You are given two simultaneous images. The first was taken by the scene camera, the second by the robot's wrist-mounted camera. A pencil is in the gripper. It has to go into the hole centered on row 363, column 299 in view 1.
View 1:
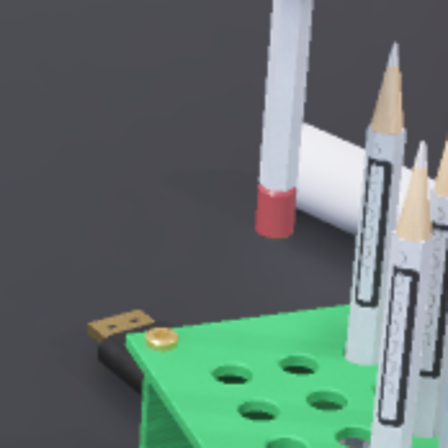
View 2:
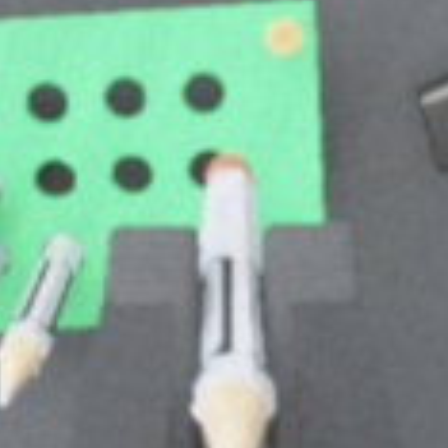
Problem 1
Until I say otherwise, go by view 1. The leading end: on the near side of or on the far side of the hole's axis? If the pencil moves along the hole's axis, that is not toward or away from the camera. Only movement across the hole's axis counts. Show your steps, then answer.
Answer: View 1: leading end at (274, 233), hole at (299, 363)
View 2: leading end at (230, 174), hole at (209, 171)
Let g be the gap along the axis, d the offset away from view 1's camera, and s the offset to the right in view 1
s ≈ -7.0 mm
In view 1 it looks 24.4 mm out along the axis: 0.87 g + 0.5 d = 24.4
In view 2 it looks 3.3 mm across the axis (right is positive): 0.95 d - 0.31 s = 3.3
Solving: g = 27.4 mm, d = 1.2 mm
Answer: Far side
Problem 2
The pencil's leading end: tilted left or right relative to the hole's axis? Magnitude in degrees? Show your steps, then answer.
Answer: Leading end at (274, 233)
30 mm back along its center line: (285, 92)
If it were straight, that would be at (285, 92)
The difference has a component of 0.0 px left
At about 5.34 px/mm, that's 0.0 / 5.34 = 0.0 mm
Its tail end leans asin(0.0 / 30) = 0° that way
Answer: 0°
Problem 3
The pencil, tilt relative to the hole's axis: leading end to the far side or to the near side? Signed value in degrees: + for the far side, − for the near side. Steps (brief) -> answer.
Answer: Leading end at (274, 233)
30 mm back along its center line: (285, 92)
If it were straight, that would be at (285, 92)
The difference has a component of 0.0 px to the far side
At about 2.12 px/mm, that's 0.0 / 2.12 = 0.0 mm
Its tail end leans asin(0.0 / 30) = 0° that way
Answer: 0
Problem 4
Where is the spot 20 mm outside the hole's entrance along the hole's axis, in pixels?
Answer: (307, 274)
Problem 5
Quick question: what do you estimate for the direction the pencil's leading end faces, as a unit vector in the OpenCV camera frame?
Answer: [-0.08, 0.91, 0.40]
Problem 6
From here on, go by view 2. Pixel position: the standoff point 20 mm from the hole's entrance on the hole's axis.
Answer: (208, 199)
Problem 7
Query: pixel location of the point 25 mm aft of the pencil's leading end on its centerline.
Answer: (231, 215)
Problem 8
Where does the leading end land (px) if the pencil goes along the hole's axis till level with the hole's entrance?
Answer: (230, 138)
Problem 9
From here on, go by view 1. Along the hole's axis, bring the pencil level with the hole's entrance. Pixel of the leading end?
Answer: (264, 357)
